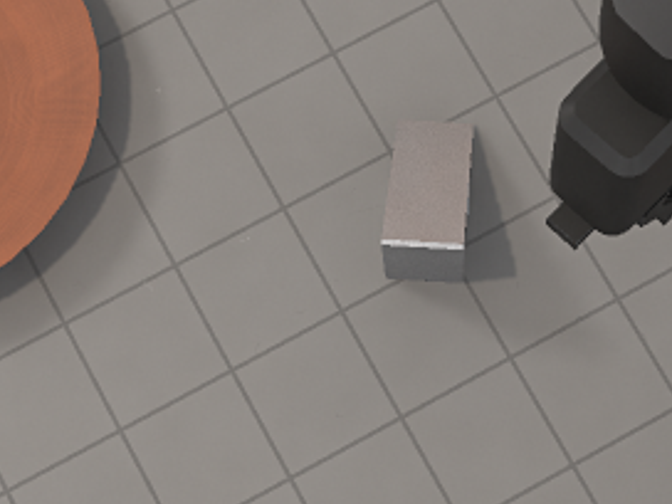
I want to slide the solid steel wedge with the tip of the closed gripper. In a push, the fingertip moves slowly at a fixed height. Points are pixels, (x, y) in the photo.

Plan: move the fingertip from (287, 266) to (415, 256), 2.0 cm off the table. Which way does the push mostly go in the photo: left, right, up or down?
right

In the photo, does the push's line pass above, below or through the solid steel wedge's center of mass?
Below it

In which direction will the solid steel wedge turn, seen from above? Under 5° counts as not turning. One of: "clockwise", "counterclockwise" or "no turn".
counterclockwise
